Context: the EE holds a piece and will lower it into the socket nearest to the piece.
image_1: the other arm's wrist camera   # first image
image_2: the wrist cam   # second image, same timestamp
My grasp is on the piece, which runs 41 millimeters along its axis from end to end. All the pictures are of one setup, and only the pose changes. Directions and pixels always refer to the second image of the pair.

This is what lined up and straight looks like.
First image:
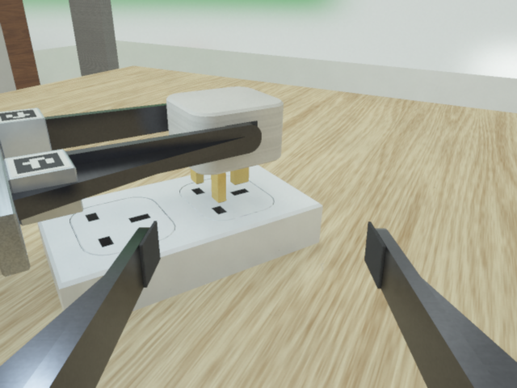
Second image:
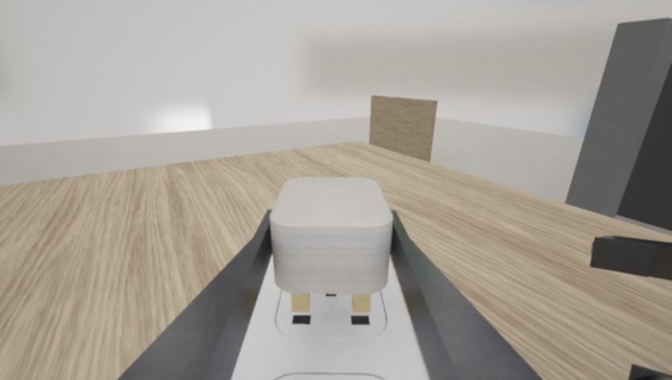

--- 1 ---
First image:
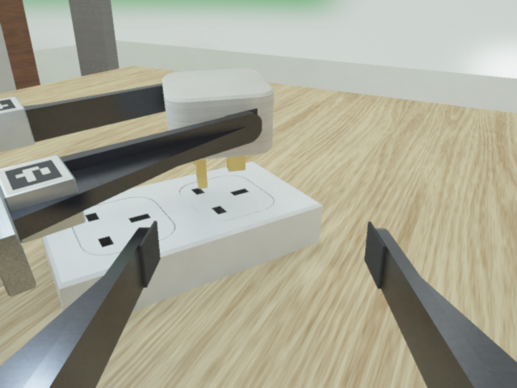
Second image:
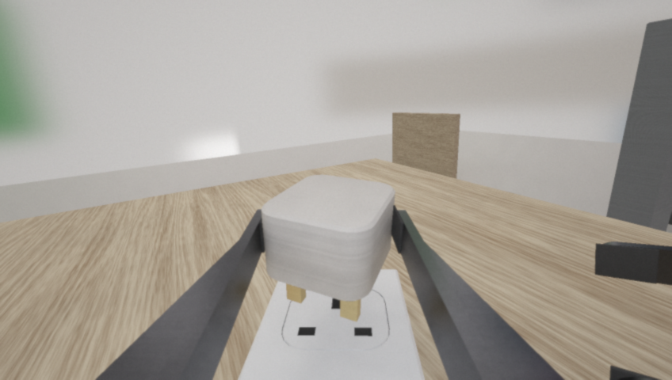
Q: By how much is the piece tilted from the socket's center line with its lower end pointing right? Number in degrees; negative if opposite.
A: -4
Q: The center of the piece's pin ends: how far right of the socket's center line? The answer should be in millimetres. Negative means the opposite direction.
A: -1
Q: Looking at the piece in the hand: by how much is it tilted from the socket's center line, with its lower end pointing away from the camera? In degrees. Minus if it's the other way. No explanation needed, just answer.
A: 4
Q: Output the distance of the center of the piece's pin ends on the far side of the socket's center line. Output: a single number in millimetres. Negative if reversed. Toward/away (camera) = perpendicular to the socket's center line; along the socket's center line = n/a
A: -2
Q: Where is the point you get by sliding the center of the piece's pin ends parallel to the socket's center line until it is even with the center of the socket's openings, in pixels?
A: (334, 318)
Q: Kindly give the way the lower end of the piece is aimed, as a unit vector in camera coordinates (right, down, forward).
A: [0.00, 0.94, 0.34]

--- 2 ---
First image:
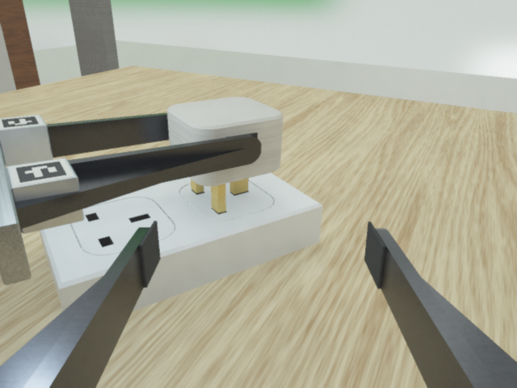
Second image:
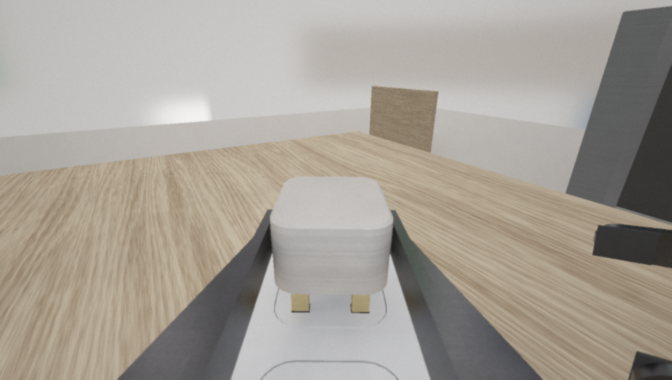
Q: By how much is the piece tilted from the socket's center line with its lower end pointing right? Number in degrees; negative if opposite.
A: 0
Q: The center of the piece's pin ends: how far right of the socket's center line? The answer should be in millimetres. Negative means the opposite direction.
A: 0
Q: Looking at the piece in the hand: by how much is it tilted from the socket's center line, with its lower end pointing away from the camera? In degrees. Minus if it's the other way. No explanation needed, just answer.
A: 0
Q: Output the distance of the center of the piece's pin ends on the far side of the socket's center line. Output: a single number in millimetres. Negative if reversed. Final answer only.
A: 0
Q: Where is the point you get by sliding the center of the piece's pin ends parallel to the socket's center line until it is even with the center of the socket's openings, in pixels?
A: (330, 291)
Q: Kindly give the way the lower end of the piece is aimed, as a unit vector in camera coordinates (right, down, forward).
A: [-0.01, 0.93, 0.36]

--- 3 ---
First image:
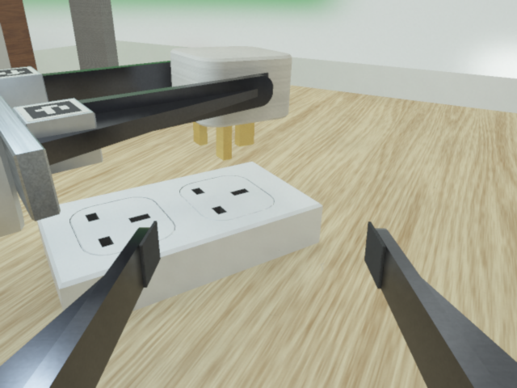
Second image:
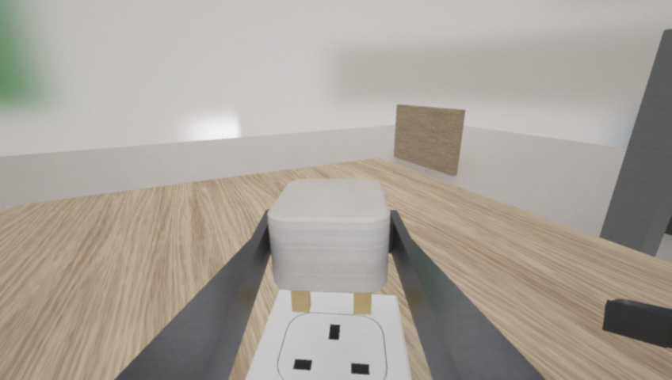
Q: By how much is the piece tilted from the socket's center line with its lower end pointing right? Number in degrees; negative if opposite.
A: 1
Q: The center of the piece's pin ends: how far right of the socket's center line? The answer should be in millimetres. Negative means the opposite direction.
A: 0
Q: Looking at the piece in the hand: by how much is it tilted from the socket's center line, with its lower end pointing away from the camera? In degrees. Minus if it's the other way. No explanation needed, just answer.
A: -2
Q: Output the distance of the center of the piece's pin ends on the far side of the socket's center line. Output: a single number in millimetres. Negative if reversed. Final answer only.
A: 3
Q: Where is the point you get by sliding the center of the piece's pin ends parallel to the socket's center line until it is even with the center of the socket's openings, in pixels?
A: (333, 341)
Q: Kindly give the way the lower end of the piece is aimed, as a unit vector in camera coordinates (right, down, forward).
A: [0.02, 0.96, 0.29]
